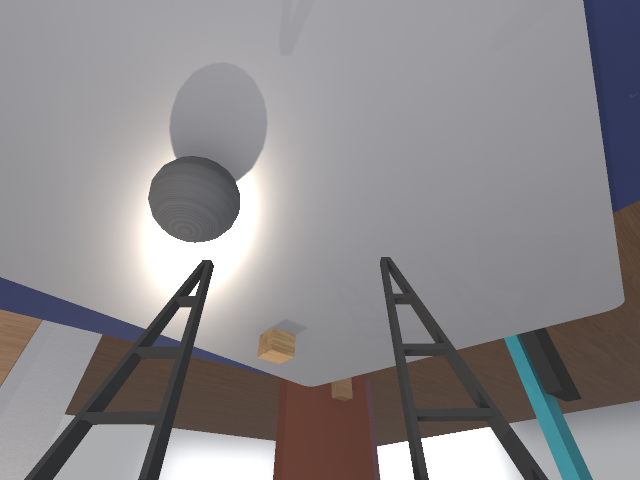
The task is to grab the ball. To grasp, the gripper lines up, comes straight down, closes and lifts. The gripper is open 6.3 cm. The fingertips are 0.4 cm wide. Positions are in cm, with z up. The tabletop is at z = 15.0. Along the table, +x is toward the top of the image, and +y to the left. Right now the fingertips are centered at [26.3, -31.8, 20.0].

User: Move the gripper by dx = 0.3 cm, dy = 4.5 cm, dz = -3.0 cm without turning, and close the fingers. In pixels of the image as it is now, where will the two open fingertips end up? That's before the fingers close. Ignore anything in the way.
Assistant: [123, 202] and [268, 200]

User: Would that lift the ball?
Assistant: Yes

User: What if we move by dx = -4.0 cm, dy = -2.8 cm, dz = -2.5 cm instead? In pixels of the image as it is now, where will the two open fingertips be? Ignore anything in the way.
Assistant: [296, 270] and [415, 268]

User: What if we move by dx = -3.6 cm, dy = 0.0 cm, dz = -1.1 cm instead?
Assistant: [236, 289] and [366, 287]
